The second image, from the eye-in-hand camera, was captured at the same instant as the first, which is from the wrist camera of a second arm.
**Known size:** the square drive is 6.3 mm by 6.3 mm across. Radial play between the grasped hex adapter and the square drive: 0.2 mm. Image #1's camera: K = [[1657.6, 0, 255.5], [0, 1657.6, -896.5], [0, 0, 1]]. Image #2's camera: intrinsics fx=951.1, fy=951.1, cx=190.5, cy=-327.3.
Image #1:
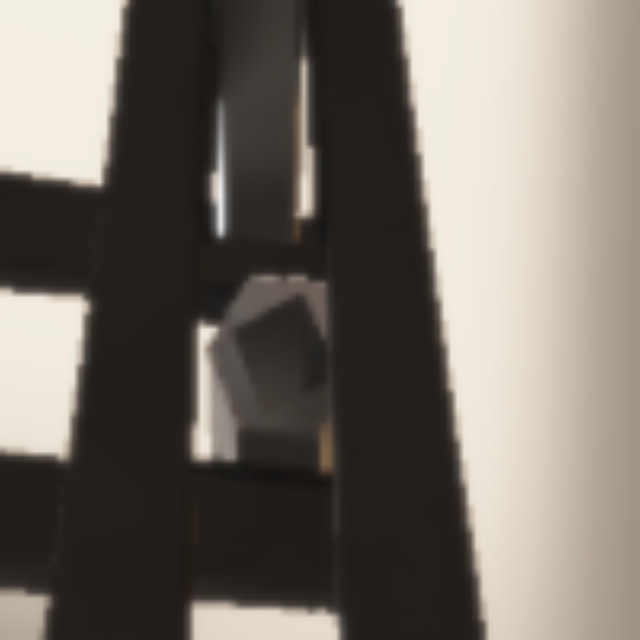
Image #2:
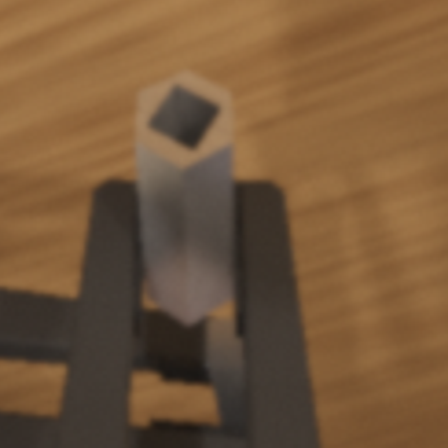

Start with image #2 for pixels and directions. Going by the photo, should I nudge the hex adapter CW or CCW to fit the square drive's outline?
Nudge it 31° CCW.

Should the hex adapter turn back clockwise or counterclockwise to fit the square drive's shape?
counterclockwise

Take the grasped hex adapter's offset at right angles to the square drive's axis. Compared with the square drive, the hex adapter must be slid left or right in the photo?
Right

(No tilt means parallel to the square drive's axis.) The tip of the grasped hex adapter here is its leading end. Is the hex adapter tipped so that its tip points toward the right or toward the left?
Its tip points toward the left.

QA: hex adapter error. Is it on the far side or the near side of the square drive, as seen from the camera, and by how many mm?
Far side, 3.2 mm

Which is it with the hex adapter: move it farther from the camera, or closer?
Move it closer to the camera, 3.2 mm.

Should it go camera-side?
Yes.
